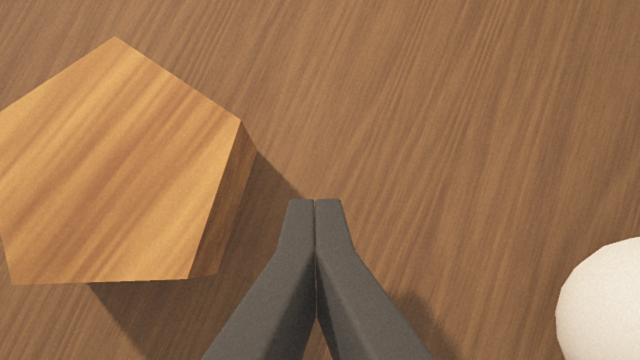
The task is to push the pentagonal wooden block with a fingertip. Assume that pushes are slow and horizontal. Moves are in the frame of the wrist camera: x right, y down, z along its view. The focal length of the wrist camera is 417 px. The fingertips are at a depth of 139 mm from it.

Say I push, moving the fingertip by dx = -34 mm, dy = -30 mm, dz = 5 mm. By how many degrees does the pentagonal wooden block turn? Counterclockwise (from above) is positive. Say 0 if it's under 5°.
17
